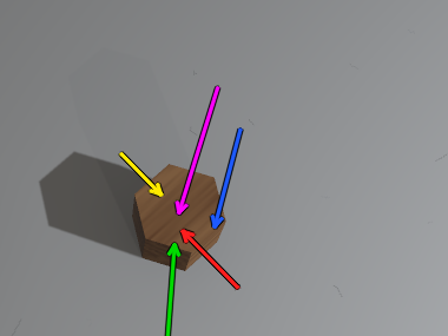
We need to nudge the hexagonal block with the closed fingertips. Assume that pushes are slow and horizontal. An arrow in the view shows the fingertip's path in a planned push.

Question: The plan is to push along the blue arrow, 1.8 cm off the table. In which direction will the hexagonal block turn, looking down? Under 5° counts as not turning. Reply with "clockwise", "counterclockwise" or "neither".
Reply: clockwise
